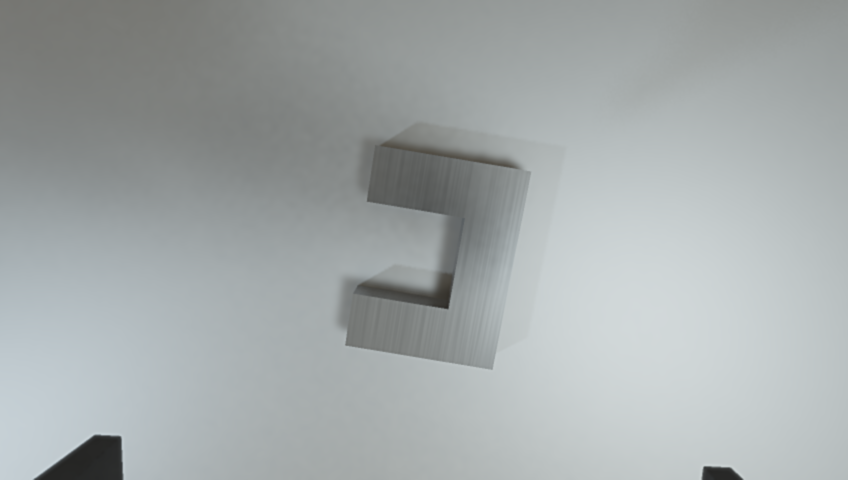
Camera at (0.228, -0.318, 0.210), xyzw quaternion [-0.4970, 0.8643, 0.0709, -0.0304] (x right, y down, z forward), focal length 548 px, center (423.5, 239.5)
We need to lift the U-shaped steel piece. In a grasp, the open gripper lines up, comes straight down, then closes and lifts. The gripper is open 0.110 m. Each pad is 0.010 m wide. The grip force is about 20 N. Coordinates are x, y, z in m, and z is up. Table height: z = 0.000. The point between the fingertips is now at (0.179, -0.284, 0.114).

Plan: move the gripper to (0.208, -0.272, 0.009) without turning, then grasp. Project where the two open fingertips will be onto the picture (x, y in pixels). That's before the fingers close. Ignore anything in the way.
(207, 258) and (499, 272)

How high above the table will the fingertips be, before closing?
0.009 m

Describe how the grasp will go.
A finger hits the U-shaped steel piece on the way in.

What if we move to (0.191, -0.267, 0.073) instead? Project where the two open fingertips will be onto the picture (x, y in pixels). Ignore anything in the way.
(128, 367) and (542, 388)
